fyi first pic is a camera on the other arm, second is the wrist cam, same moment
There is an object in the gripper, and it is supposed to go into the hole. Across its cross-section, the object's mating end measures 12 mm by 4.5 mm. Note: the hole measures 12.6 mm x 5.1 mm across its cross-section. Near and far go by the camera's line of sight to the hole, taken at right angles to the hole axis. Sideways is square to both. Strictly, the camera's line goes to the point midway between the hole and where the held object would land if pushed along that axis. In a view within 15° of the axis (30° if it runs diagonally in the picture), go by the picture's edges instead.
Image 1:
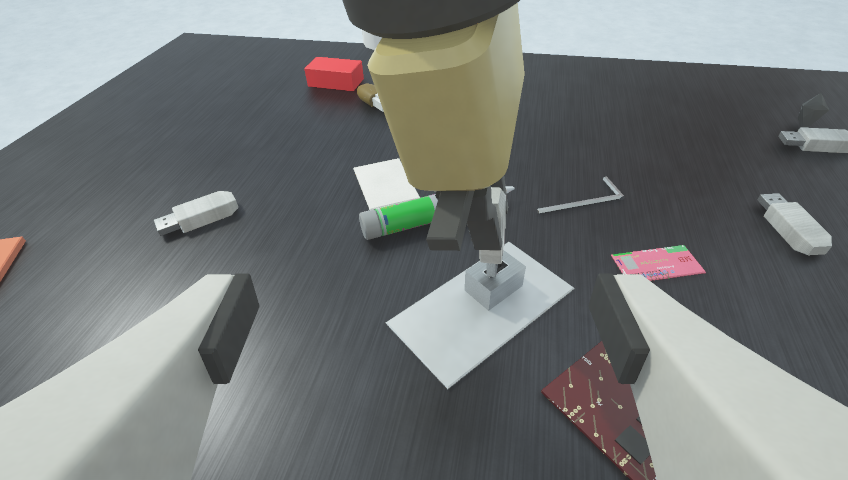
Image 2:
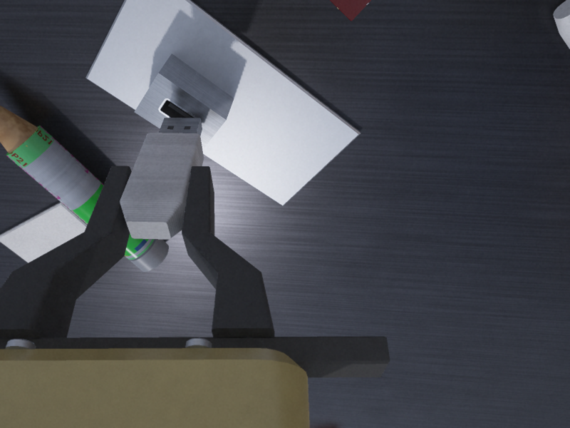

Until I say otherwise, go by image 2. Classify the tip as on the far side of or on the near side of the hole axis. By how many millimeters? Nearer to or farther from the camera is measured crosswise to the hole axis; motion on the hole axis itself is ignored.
Far side, 1 mm

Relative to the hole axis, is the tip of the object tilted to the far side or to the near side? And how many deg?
Near side, 2°

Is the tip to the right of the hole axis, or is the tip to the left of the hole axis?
Right

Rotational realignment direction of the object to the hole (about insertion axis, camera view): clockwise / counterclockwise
clockwise

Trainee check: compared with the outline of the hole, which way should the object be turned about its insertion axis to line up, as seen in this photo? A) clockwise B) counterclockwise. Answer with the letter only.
A

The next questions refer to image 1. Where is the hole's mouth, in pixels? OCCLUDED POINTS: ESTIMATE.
(495, 268)

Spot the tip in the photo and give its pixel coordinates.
(492, 267)

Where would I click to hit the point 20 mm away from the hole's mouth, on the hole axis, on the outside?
(499, 239)

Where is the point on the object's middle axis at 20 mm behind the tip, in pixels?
(492, 239)

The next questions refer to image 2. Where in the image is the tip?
(183, 123)

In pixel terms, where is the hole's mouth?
(180, 116)

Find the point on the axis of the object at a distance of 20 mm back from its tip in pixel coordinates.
(170, 162)

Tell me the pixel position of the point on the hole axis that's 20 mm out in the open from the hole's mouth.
(162, 149)

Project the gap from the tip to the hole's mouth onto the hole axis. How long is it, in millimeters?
2 mm

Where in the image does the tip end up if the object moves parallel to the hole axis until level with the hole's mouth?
(185, 120)

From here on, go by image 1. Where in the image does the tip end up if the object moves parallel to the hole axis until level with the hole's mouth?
(492, 270)

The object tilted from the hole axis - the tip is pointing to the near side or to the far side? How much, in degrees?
Far side, 3°

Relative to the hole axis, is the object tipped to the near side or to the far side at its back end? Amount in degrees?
Near side, 3°

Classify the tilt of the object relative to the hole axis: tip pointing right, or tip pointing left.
Right

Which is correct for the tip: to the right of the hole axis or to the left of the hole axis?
Left

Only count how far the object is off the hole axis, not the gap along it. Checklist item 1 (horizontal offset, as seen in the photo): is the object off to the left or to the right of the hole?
Left
